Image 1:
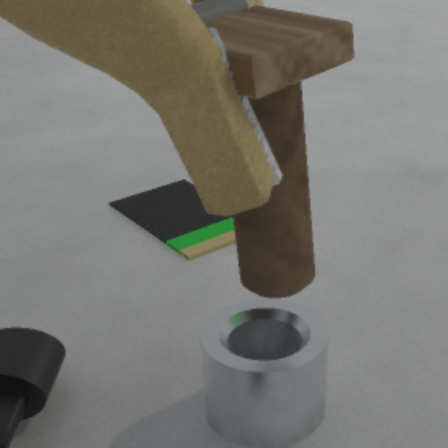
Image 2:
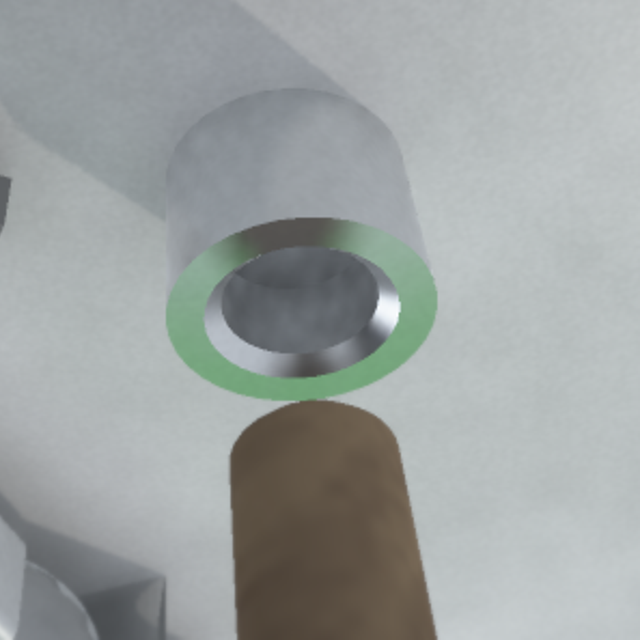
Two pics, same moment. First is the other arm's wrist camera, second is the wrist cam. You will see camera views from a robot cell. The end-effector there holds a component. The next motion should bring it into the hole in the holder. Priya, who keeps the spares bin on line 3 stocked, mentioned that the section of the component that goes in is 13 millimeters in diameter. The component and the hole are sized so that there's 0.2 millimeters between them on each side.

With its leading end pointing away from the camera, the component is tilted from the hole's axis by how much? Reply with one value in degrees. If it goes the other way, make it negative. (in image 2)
5
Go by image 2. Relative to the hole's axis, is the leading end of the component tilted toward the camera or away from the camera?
Away
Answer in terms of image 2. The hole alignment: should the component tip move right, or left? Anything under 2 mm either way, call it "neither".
neither
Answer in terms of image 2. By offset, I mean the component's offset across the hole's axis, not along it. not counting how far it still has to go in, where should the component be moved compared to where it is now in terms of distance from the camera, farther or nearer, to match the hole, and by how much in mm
nearer, 2 mm
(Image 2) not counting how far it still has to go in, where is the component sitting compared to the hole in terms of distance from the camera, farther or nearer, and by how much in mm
farther, 2 mm
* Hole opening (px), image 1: (264, 332)
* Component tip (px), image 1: (278, 282)
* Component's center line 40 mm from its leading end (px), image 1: (257, 61)
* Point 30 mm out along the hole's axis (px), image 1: (264, 180)
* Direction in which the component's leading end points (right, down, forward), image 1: [0.07, 0.90, 0.44]
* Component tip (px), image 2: (312, 444)
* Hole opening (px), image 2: (301, 315)
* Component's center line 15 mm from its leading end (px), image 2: (334, 627)
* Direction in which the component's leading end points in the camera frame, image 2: [-0.03, -0.52, 0.85]
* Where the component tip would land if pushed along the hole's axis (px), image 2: (299, 335)
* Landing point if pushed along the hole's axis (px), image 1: (278, 334)
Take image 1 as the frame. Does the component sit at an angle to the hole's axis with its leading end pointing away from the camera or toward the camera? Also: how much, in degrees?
0°
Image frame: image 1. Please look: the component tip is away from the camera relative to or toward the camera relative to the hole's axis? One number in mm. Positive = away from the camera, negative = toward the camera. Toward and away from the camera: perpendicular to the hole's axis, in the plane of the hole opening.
0
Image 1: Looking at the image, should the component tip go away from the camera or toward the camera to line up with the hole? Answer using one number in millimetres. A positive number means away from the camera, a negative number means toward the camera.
0
